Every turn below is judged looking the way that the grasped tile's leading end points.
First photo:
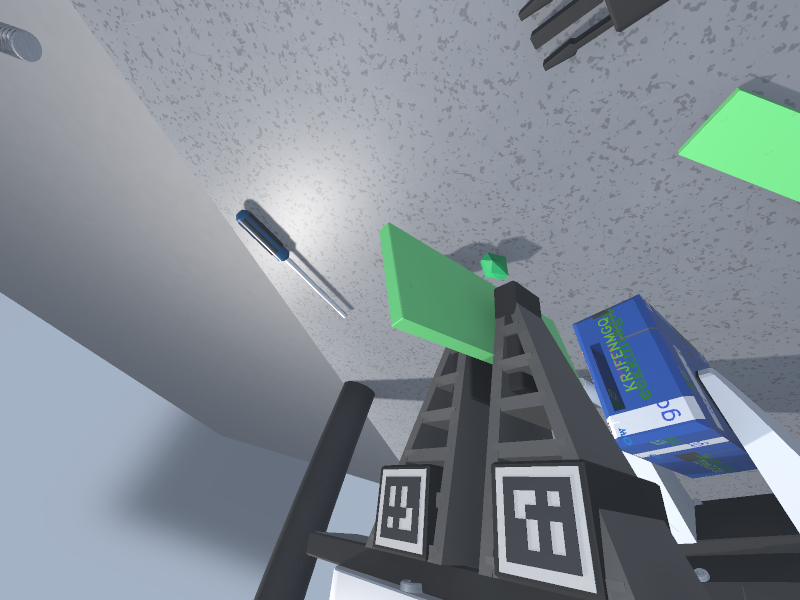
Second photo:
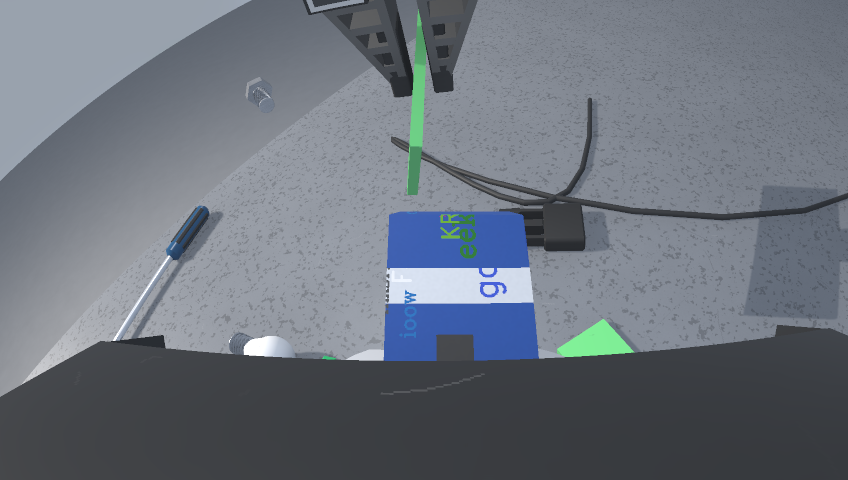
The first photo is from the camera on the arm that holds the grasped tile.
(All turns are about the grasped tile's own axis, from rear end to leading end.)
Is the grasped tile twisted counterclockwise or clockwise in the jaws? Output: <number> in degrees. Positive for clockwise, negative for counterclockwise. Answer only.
-12

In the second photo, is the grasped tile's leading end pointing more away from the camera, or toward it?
Toward
